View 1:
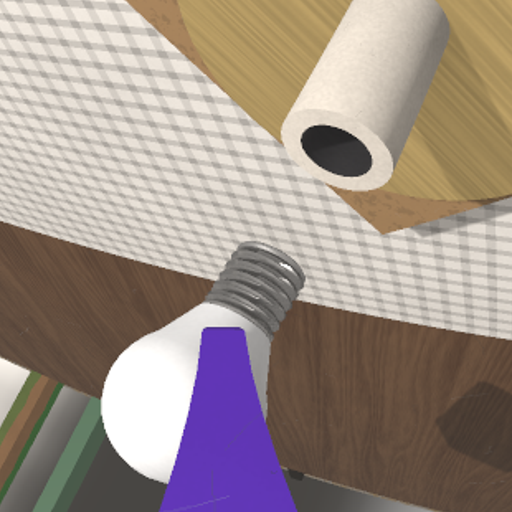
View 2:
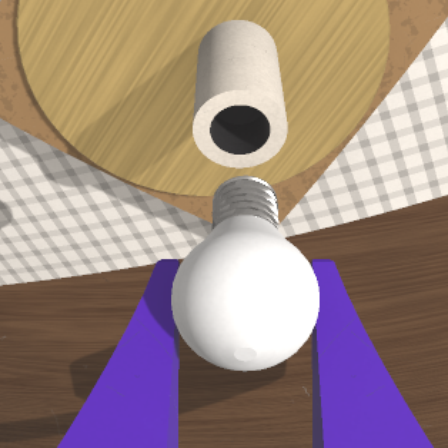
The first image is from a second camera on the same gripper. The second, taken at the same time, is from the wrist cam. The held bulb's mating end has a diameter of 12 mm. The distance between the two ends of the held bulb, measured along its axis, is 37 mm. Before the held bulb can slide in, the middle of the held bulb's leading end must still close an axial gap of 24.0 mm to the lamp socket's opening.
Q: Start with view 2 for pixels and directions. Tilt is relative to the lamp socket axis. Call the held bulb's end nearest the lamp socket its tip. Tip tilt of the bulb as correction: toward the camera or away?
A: As correction, the tip should be tilted 2° toward the camera.
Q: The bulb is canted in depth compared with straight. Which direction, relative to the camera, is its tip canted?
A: Away from the camera
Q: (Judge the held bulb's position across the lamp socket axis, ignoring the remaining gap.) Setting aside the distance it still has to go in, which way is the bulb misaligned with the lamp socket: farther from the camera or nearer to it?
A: Nearer
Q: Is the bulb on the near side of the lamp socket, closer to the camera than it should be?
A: Yes
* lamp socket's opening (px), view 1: (336, 151)
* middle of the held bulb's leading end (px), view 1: (272, 263)
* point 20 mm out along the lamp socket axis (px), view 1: (286, 246)
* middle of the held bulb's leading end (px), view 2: (245, 199)
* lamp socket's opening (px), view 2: (240, 130)
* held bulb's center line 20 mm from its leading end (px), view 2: (245, 273)
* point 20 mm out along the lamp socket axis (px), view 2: (242, 189)
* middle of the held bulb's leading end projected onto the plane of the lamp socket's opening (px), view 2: (242, 127)
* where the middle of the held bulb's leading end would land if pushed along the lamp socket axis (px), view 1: (332, 148)
